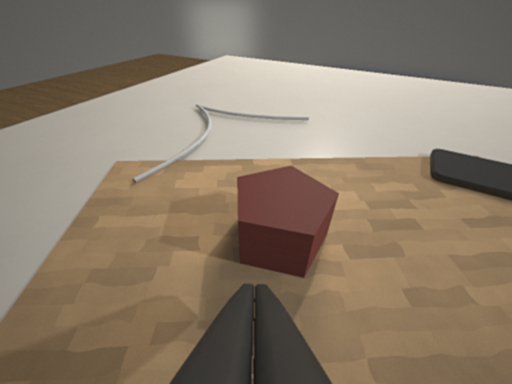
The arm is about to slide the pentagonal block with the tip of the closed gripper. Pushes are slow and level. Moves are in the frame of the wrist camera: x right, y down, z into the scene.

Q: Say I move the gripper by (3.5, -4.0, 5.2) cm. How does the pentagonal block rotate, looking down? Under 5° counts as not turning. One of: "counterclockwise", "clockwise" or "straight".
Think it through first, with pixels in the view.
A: The push goes from (254, 297) to (303, 211).
In the view, it goes mostly up.
The center of mass is at (281, 217). Projected to the push's height, it's at (282, 207).
The push's line passes right of the center of mass.
Pushing up, right of the center of mass, turns it counterclockwise.
Answer: counterclockwise

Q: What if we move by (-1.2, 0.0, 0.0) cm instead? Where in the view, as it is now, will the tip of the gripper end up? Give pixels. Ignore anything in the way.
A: (230, 297)

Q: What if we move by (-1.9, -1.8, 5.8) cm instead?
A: (230, 240)
